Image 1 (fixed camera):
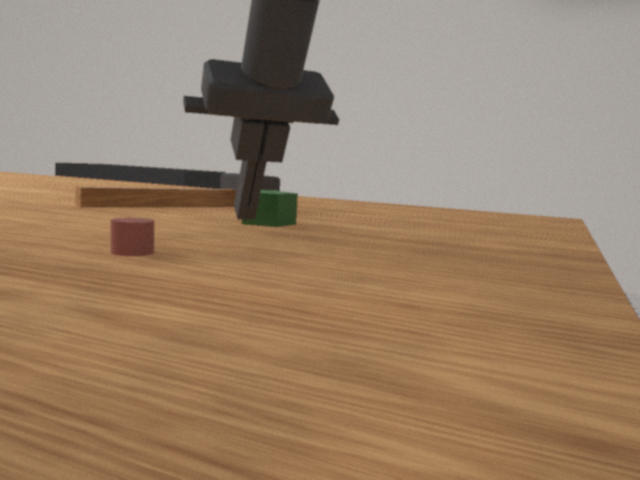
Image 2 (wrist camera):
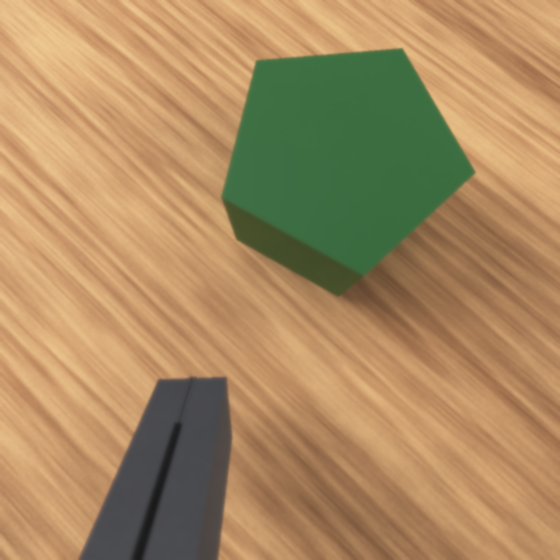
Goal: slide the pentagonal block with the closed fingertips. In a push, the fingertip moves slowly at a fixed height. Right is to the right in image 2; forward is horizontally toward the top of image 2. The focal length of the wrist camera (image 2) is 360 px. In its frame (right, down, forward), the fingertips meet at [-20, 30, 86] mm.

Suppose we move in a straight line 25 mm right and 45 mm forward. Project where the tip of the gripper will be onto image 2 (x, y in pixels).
[300, 227]

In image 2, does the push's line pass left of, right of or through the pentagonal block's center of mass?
Through it

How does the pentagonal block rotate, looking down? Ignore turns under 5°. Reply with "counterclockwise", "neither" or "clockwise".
neither

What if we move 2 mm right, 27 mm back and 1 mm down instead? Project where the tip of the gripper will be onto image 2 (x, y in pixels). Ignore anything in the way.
[202, 533]

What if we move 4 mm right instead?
[215, 407]

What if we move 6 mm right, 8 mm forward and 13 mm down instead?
[228, 368]
